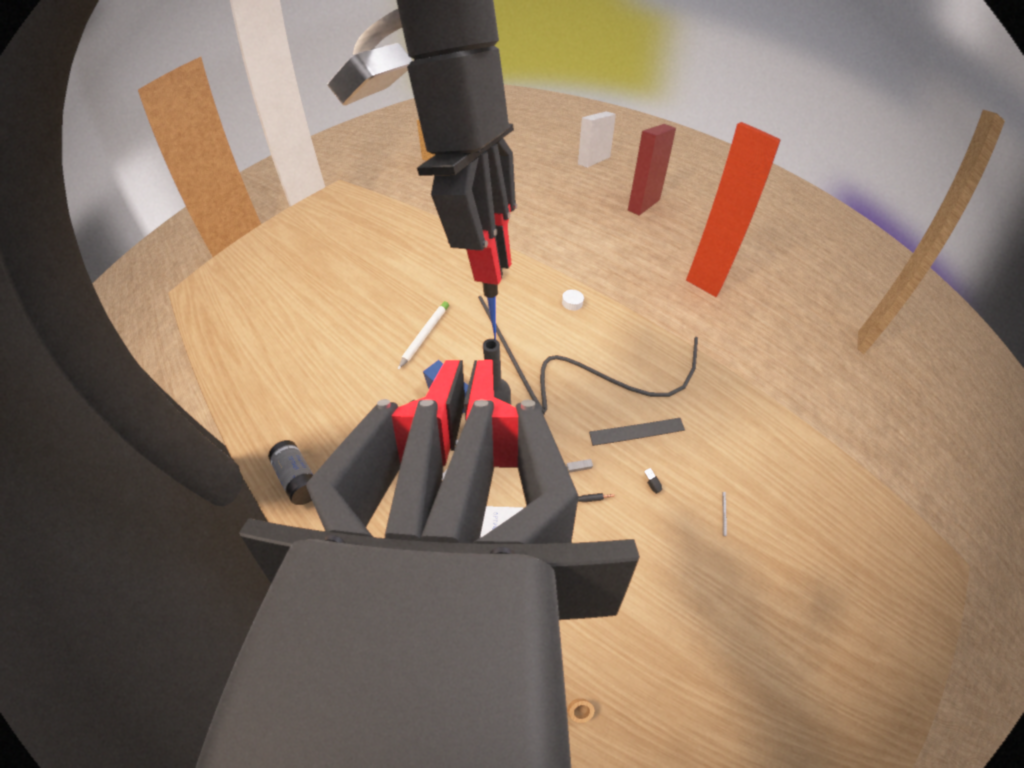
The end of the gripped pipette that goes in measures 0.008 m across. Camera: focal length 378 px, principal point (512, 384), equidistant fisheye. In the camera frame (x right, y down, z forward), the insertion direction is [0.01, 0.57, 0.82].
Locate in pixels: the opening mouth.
(491, 344)

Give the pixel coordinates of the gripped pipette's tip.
(495, 338)

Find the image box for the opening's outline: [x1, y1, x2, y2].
[485, 340, 496, 349]

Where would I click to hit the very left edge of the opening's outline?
(485, 345)

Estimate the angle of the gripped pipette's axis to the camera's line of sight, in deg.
43 deg

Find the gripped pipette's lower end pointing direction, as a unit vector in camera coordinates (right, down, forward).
[0.03, 0.59, 0.81]

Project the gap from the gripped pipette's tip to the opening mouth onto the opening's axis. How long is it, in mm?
0.2 mm

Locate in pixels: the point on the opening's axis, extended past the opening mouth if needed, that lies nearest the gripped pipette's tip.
(491, 344)

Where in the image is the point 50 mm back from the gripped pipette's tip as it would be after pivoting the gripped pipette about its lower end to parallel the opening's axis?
(492, 299)

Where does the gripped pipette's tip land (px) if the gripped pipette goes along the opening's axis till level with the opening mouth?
(495, 339)

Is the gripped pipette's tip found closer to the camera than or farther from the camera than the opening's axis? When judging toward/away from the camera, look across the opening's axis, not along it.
farther

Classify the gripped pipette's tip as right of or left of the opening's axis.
right

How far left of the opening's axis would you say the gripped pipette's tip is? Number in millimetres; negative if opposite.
-4.2
